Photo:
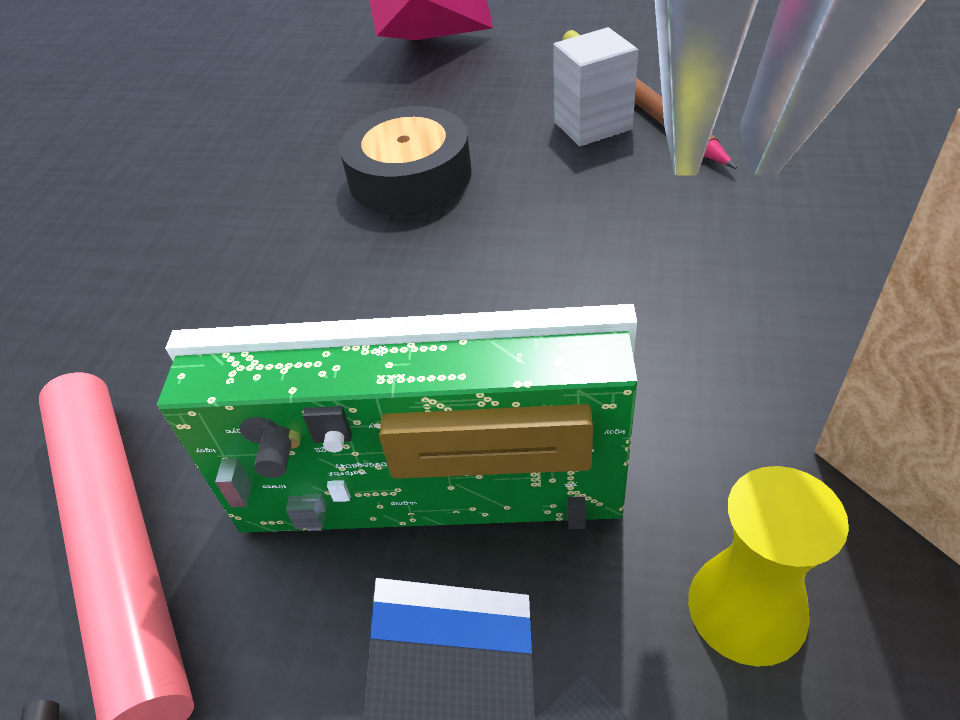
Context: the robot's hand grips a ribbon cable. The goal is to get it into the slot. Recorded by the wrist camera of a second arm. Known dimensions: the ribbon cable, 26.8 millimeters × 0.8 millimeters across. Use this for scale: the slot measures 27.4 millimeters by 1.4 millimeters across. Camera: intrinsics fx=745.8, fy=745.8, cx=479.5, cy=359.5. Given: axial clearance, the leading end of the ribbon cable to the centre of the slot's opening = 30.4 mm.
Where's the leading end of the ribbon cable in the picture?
(453, 587)
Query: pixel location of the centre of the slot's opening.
(487, 452)
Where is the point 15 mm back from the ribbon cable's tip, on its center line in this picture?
(452, 679)
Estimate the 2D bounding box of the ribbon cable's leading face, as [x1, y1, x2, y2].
[377, 578, 526, 596]
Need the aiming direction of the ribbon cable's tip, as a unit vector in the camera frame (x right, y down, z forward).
[-0.01, -0.76, 0.65]
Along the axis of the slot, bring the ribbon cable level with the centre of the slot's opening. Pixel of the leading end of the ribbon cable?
(458, 442)
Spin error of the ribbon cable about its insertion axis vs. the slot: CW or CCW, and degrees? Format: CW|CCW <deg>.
CW 20.8
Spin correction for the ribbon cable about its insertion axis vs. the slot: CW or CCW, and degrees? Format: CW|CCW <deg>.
CCW 20.8
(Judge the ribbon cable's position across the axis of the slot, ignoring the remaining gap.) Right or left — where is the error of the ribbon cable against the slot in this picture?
Left
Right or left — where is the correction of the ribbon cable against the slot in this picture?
Right
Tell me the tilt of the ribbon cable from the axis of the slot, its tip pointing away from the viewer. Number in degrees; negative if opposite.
-1.8
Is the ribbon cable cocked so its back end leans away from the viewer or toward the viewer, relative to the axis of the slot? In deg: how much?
away, 1.8°
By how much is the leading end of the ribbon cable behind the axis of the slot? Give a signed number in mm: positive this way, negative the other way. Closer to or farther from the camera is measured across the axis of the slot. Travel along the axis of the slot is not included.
-3
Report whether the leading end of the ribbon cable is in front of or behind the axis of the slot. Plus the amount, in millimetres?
in front, 3 mm
